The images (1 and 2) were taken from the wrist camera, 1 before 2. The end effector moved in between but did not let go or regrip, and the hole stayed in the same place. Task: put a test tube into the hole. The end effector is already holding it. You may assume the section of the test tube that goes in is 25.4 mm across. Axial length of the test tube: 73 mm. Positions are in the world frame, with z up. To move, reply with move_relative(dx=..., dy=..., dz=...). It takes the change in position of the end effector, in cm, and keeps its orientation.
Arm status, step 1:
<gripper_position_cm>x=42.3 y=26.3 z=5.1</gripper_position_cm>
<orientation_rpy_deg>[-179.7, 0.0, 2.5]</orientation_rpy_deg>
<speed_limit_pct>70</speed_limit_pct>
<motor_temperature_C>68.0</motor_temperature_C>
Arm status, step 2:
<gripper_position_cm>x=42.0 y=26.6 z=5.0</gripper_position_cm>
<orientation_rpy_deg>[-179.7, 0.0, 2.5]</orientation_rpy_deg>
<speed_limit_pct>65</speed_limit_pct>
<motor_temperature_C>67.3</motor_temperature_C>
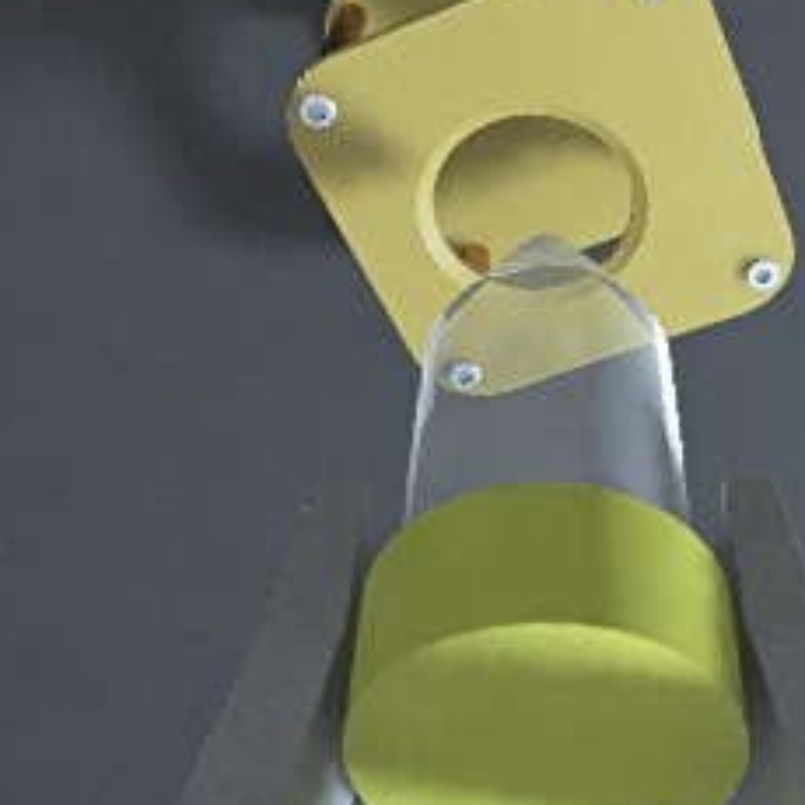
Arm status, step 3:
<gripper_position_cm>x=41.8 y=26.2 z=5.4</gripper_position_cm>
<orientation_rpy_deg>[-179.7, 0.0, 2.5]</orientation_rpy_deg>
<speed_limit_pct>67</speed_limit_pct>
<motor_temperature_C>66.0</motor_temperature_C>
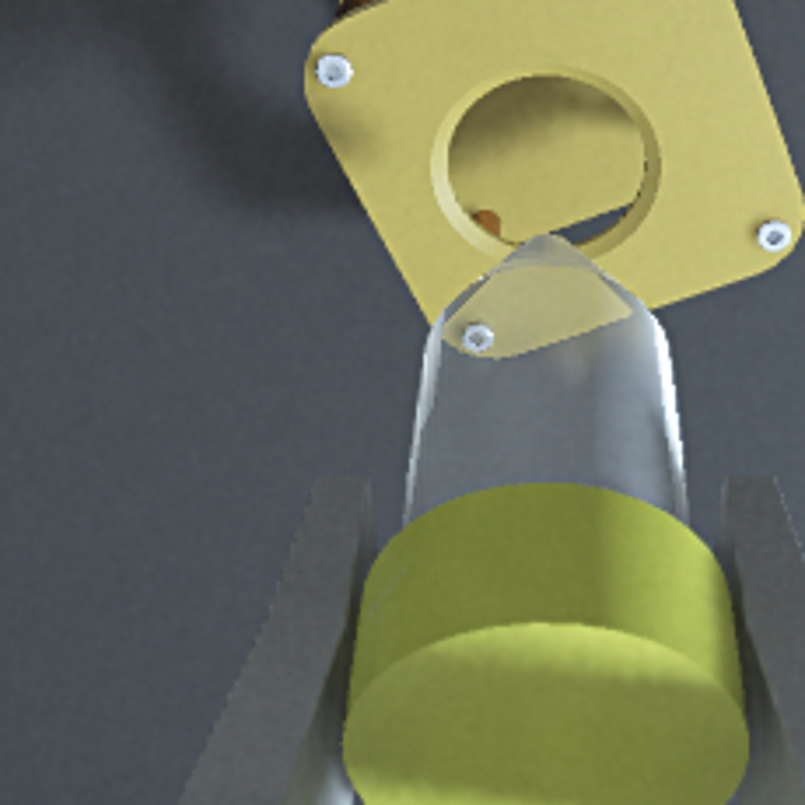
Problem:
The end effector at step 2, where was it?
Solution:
x=42.0 y=26.6 z=5.0
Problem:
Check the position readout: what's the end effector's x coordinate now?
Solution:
41.8 cm
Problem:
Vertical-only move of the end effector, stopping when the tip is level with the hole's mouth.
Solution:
move_relative(dx=0.0, dy=0.0, dz=-2.2)
